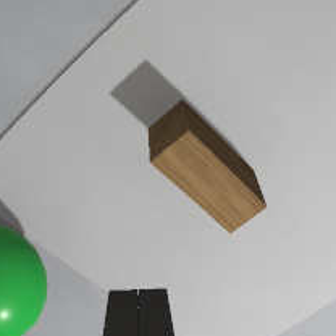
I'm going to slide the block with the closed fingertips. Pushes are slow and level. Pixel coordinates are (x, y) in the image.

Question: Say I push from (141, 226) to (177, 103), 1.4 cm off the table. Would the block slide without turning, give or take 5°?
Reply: No.
